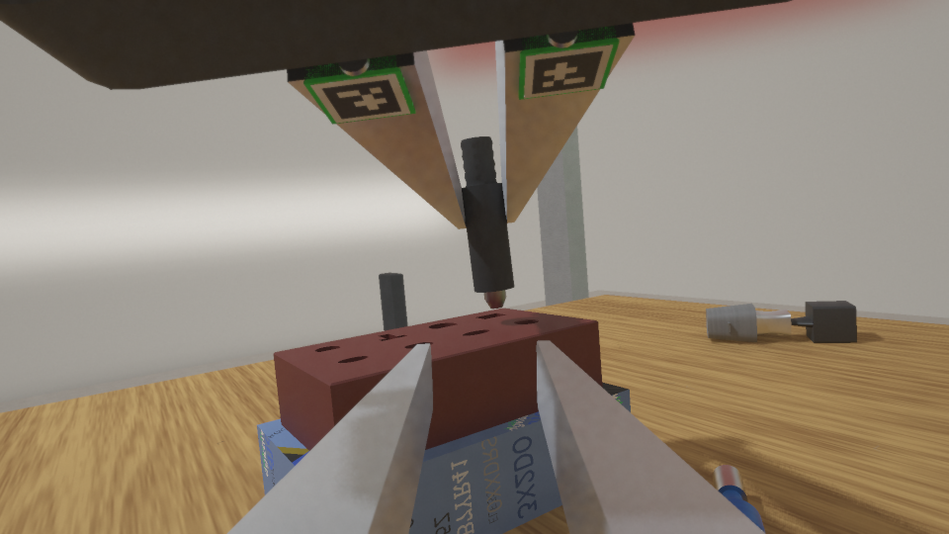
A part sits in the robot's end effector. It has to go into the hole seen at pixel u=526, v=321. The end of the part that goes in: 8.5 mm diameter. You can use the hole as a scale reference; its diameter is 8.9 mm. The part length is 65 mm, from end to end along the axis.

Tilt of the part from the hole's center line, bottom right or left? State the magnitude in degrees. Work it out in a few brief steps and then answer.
Bottom at (496, 307)
50 mm back along its center line: (480, 178)
If it were straight, that would be at (486, 177)
The difference has a component of 5.6 px left
At about 2.63 px/mm, that's 5.6 / 2.63 = 2.1 mm
Its rear end leans asin(2.1 / 50) = 2° that way, so its bottom points right
Answer: Right, 2 degrees
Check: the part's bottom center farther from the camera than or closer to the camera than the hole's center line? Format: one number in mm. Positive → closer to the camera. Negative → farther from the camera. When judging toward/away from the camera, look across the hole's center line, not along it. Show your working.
Bottom at (496, 307), hole at (526, 321)
Gap along the axis ≈ 6.3 mm
Pushed straight in, it lands at (497, 323)
Its miss has a component of 0.4 px farther from the camera
Scale that way ≈ 0.48 px/mm
Offset = 0.4 / 0.48 = 0.8 mm
Answer: -0.8
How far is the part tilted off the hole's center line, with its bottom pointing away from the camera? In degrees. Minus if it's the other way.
0
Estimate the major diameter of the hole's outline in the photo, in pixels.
23 px
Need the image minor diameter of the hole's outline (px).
4 px
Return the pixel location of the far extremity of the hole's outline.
(525, 319)
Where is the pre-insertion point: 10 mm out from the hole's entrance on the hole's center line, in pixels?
(524, 296)
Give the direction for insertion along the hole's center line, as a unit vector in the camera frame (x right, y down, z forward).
[0.08, 0.99, 0.08]
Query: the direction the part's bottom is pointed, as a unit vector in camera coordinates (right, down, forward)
[0.12, 0.99, 0.08]
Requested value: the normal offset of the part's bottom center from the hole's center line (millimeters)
11.0 mm
